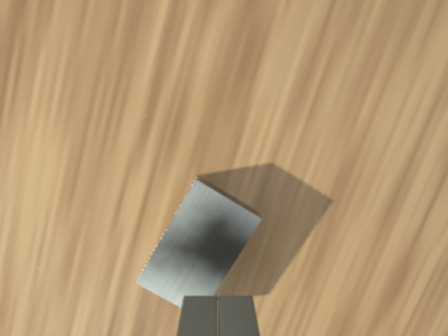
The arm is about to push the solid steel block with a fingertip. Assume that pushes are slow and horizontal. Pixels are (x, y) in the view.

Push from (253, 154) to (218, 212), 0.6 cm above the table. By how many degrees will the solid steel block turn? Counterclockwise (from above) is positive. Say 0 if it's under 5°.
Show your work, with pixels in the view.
In the view, it goes mostly down.
The center of mass is at (198, 246).
The push's line passes through the center of mass.
Pushing down, through the center of mass, slides it with almost no turn.
Answer: 0
